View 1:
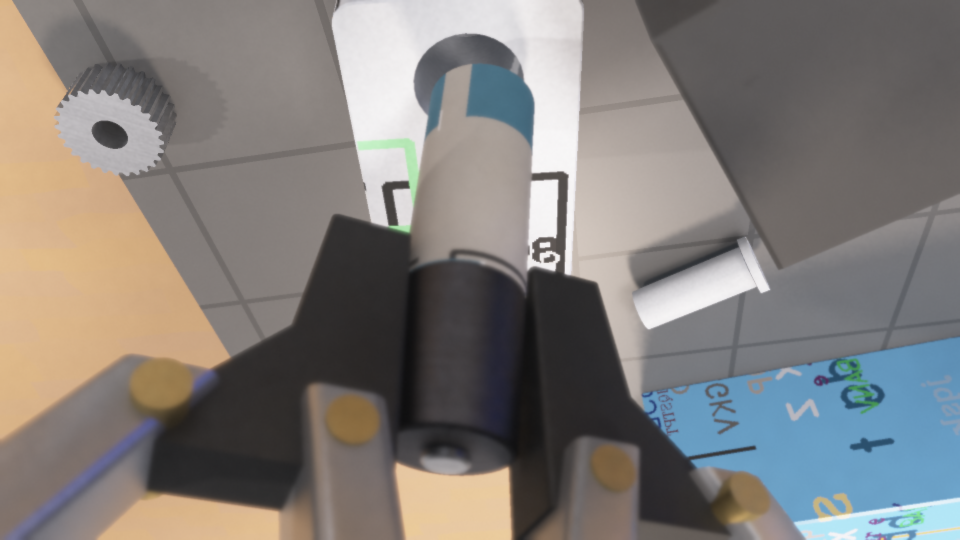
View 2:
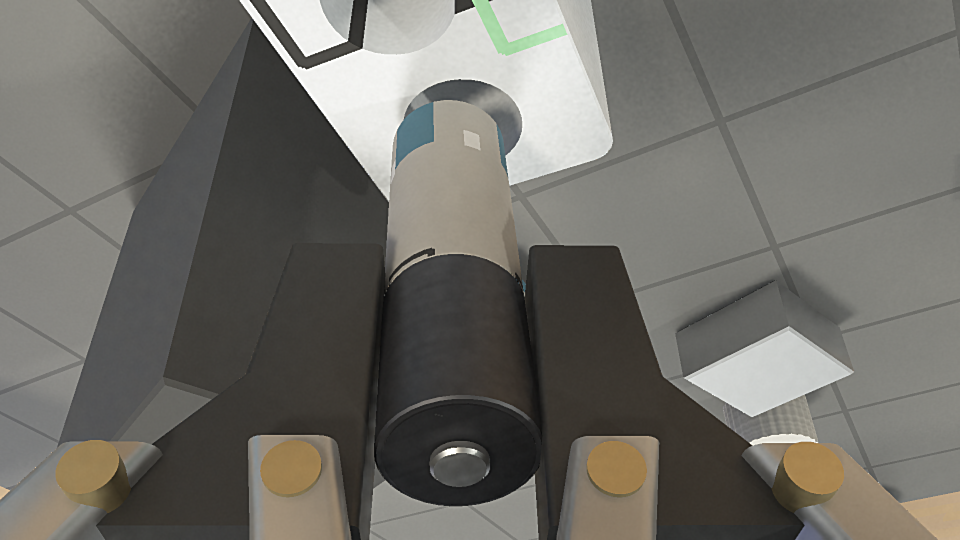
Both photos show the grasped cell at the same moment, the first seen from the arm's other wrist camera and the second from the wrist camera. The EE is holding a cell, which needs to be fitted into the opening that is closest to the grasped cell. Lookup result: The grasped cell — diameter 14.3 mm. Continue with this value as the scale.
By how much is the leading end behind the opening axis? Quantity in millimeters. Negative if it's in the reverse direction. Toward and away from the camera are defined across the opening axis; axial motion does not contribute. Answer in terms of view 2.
0

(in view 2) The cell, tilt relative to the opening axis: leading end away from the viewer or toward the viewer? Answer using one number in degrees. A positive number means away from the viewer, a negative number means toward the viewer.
13

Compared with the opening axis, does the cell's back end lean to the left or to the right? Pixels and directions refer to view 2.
Right

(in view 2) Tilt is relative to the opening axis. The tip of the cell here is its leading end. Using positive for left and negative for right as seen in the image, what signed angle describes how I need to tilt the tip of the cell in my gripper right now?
-2°

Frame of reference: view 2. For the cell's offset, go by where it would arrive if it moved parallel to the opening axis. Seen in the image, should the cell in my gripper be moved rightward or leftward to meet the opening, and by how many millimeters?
Rightward, 2 mm
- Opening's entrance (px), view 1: (468,84)
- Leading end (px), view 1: (482,102)
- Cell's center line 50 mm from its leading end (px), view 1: (446,453)
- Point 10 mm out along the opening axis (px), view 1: (470,125)
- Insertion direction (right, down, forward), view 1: [-0.03, -0.70, 0.71]
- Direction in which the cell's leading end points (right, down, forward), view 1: [0.07, -0.83, 0.56]
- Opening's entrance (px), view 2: (462,126)
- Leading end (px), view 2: (448,148)
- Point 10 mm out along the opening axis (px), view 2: (462,181)
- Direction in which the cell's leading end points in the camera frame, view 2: [-0.05, -0.62, 0.78]
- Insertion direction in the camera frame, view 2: [-0.01, -0.78, 0.63]
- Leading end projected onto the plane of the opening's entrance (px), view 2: (448,128)
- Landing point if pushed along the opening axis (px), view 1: (481,87)
